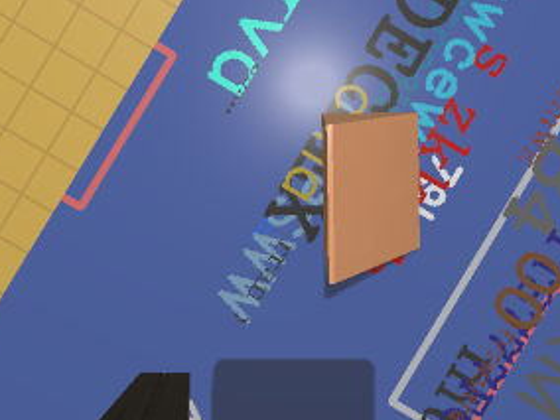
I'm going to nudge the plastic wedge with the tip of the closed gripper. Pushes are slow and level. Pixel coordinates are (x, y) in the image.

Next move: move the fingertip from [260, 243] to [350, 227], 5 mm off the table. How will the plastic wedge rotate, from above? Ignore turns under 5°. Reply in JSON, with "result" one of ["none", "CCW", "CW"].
{"result": "CCW"}
